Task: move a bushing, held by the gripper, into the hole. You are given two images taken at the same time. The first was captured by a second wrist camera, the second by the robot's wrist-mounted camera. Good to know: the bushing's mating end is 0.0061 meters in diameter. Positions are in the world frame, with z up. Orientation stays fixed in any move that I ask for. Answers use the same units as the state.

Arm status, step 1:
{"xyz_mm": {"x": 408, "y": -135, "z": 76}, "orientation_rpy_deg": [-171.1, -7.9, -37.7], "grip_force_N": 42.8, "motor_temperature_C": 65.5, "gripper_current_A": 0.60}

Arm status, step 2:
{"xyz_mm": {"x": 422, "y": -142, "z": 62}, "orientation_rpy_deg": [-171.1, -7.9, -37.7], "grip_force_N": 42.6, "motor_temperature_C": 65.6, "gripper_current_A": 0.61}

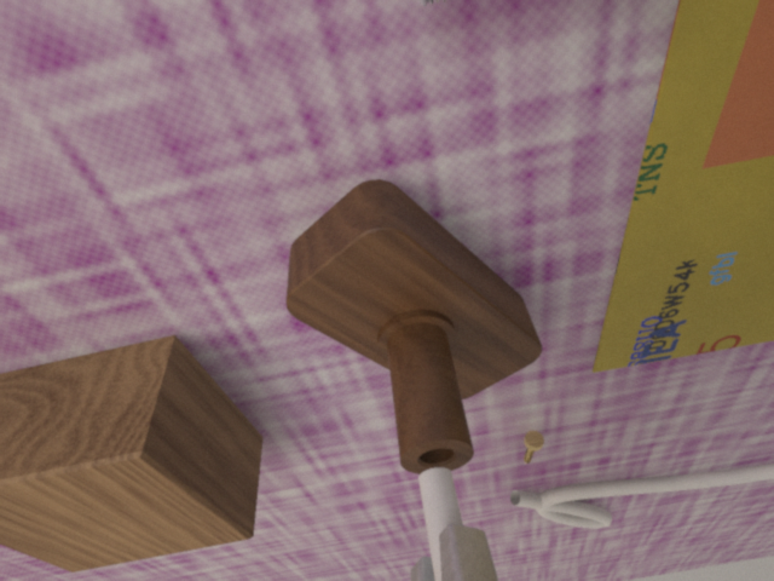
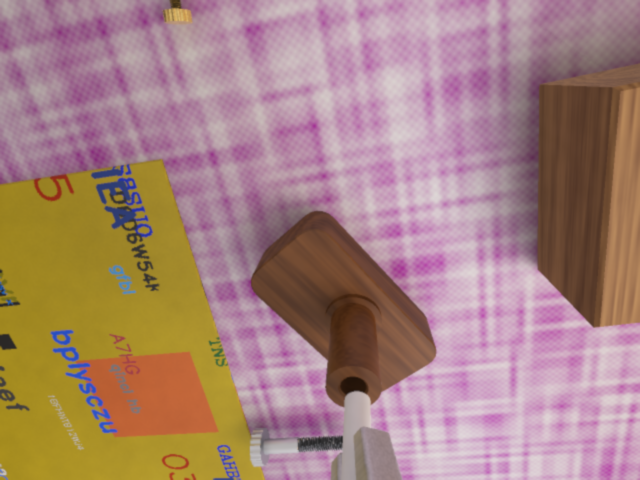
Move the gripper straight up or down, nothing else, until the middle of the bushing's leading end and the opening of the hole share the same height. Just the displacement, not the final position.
{"x": 0, "y": 0, "z": -3}
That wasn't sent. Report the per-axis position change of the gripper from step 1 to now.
{"x": 14, "y": -7, "z": -14}
